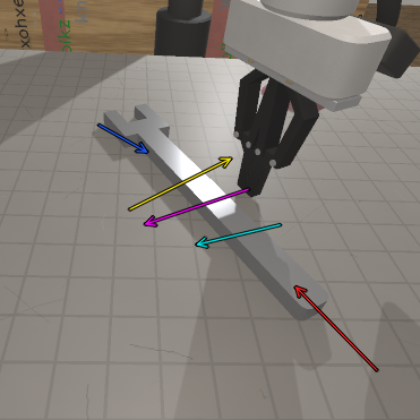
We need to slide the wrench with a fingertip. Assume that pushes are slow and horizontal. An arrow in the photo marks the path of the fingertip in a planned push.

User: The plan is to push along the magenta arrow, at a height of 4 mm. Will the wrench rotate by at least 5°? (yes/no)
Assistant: yes
